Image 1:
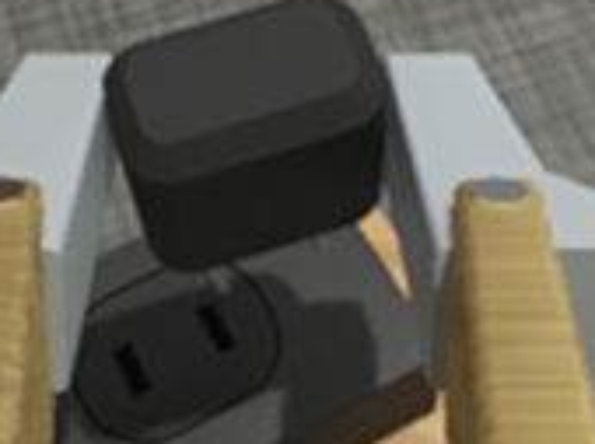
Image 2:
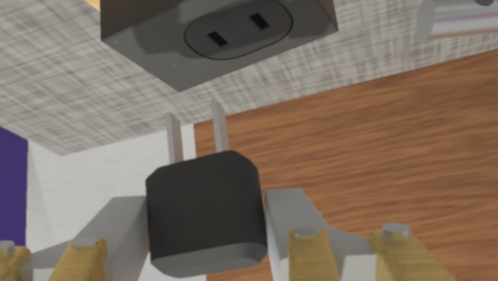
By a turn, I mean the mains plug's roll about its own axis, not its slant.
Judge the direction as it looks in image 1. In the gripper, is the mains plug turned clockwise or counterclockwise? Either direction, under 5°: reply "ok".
Counterclockwise
